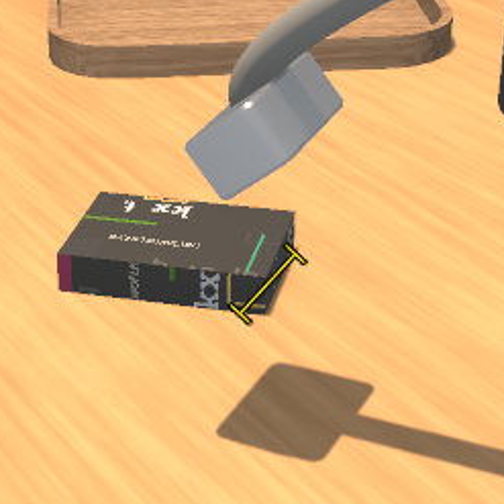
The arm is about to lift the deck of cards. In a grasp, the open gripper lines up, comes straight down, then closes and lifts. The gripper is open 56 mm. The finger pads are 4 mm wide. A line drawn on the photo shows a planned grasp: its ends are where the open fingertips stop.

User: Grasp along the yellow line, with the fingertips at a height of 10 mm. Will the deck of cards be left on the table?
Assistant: Yes
